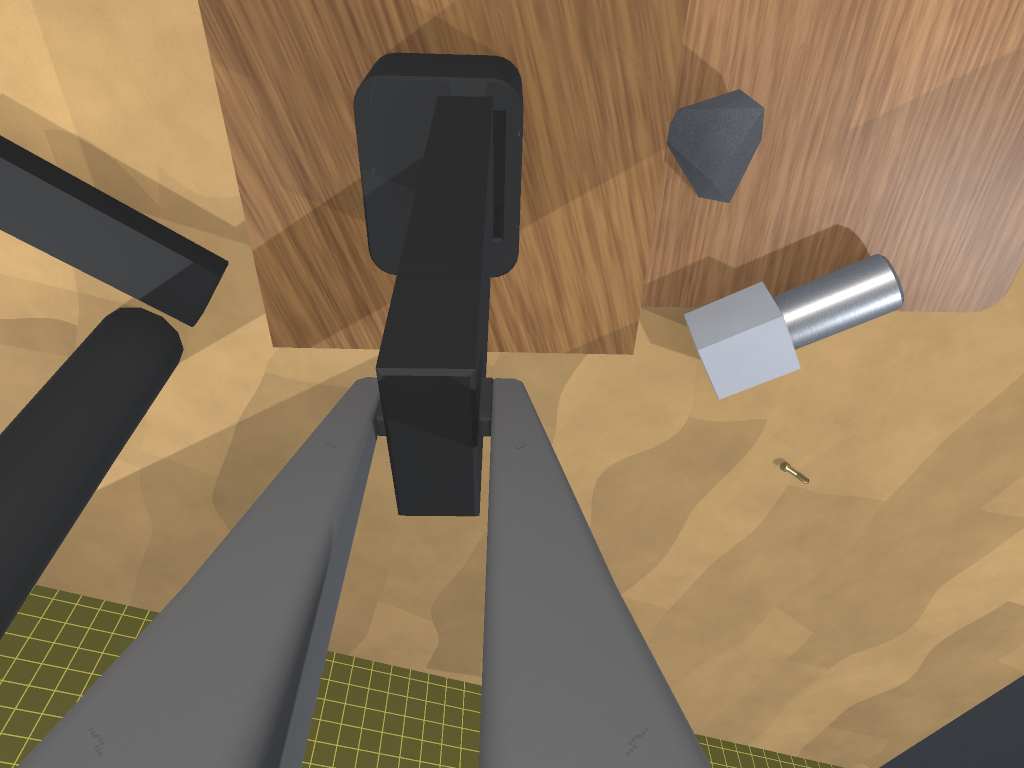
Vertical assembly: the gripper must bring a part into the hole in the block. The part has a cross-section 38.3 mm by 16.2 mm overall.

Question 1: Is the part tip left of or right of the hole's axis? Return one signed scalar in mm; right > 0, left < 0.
-2.1
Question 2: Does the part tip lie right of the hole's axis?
No
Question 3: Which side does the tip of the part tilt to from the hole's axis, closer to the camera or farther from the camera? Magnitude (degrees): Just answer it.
5 degrees closer
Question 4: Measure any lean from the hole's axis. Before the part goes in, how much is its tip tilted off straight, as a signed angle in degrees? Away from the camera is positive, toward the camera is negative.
-5°
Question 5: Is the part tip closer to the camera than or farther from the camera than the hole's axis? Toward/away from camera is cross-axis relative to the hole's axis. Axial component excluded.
Closer
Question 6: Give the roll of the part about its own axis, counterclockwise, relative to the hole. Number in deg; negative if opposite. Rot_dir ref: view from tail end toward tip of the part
1
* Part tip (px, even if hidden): [467, 158]
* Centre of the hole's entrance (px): [471, 179]
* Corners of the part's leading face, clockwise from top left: [441, 97], [490, 98], [491, 212], [447, 211]
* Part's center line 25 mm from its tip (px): [463, 195]
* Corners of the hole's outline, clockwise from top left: [438, 112], [502, 113], [500, 239], [443, 237]
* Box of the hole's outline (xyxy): [438, 112, 502, 239]
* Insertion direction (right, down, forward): [0.00, -0.61, 0.79]
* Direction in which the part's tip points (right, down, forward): [0.00, -0.68, 0.74]
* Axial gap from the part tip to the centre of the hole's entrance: 9.3 mm
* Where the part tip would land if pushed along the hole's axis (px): [468, 148]
